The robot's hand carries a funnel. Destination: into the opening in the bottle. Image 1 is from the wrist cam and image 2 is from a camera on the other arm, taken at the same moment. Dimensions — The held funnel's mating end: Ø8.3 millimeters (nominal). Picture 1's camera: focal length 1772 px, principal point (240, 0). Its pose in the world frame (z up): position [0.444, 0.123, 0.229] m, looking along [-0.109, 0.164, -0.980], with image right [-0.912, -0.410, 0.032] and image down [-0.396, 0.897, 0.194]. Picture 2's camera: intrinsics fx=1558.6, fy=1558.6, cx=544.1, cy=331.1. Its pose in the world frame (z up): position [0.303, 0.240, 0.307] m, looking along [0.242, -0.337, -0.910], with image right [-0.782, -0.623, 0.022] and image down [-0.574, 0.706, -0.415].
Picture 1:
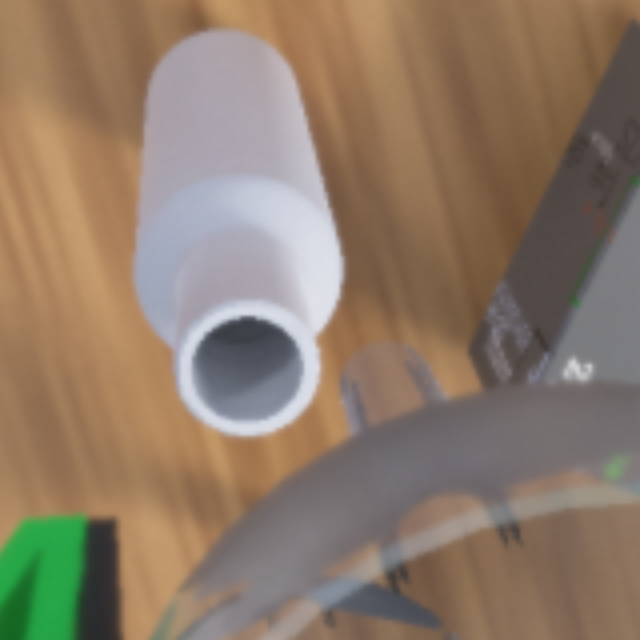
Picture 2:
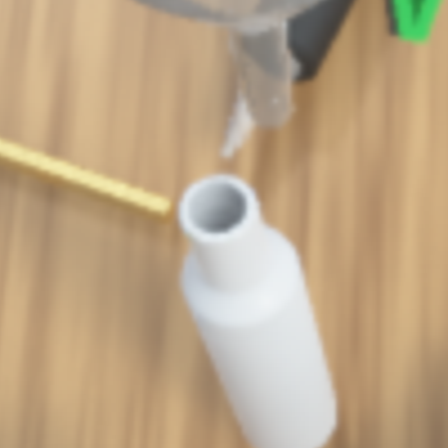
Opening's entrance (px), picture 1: (247, 369)
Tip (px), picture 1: (386, 384)
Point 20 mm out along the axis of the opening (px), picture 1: (257, 479)
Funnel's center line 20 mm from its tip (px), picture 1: (436, 511)
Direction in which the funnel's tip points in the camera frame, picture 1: [-0.07, -0.17, 0.98]
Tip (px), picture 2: (270, 109)
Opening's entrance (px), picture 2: (217, 207)
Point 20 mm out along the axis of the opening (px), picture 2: (194, 141)
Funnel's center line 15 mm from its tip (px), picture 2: (260, 49)
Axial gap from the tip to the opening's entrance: 20.9 mm
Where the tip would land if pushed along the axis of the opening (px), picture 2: (288, 180)
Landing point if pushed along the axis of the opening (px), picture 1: (357, 282)

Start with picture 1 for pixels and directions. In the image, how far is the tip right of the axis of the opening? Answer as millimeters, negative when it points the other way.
+10.4

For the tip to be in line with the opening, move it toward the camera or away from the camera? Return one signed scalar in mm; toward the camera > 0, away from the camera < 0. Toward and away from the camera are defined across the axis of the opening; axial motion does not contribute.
-5.9

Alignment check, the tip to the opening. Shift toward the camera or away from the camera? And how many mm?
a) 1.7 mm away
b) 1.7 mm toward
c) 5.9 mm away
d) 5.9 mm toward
c
